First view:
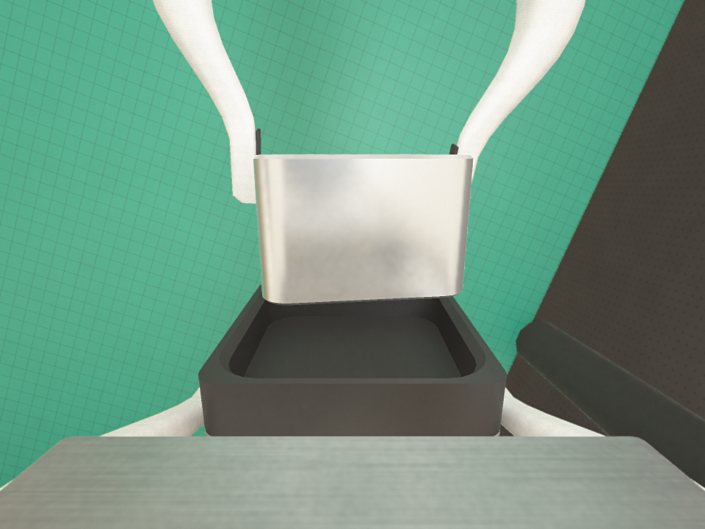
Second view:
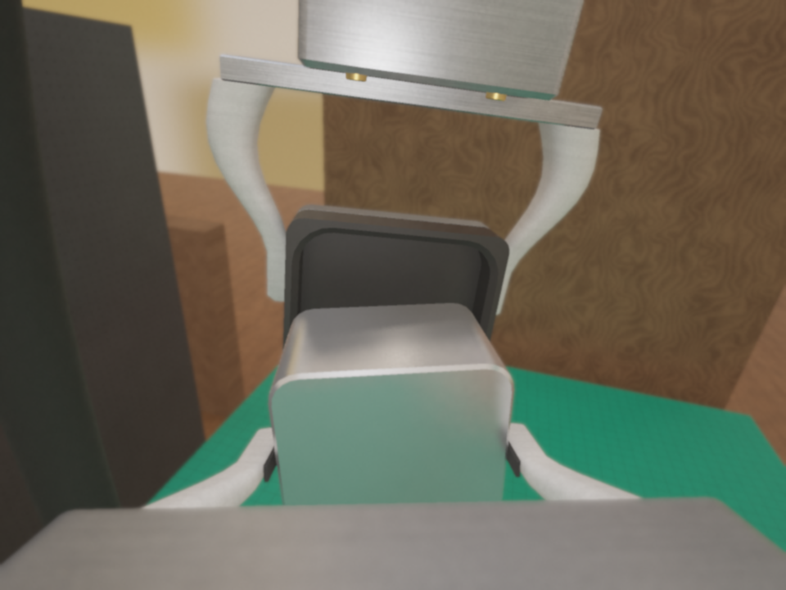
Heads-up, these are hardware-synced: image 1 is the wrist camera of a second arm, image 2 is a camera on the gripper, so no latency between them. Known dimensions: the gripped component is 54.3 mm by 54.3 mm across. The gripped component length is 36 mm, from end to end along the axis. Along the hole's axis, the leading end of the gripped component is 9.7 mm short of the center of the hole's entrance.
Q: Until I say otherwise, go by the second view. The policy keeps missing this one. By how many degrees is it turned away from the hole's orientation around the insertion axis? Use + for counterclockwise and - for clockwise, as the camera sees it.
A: 7°

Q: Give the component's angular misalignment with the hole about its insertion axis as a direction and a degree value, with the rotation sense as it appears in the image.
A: anticlockwise 7 deg

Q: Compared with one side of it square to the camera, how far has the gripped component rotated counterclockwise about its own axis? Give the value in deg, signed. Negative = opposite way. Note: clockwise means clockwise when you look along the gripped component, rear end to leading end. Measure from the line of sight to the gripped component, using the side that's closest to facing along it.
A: -5

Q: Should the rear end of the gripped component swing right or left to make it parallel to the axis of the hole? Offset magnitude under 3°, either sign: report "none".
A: none

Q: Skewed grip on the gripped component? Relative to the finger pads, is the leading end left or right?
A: Left

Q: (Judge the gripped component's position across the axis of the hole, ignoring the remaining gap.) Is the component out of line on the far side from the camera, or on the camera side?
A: On the far side from the camera, 13.5 mm.

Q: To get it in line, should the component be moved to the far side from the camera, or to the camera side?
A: To the camera side, 13.5 mm.

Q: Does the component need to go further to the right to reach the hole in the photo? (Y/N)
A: Y

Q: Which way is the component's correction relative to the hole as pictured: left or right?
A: Right
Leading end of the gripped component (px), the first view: [354, 271]
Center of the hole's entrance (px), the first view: [352, 317]
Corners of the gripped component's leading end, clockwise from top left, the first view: [276, 253], [412, 249], [467, 296], [263, 306]
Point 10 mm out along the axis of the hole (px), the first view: [352, 285]
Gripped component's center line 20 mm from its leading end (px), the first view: [354, 208]
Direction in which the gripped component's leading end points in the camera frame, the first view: [0.00, 0.96, 0.28]
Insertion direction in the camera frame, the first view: [0.00, 0.96, 0.28]
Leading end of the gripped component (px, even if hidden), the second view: [385, 384]
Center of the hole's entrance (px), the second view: [390, 330]
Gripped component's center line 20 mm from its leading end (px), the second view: [389, 426]
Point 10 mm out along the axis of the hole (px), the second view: [392, 345]
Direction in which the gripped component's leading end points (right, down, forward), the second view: [-0.08, -0.37, 0.93]
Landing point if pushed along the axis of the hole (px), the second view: [383, 368]
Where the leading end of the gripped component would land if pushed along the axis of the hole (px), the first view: [354, 300]

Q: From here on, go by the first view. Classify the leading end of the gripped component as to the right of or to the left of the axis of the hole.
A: Right

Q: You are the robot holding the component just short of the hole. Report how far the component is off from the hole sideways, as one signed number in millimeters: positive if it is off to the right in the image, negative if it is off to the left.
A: +0.7 mm
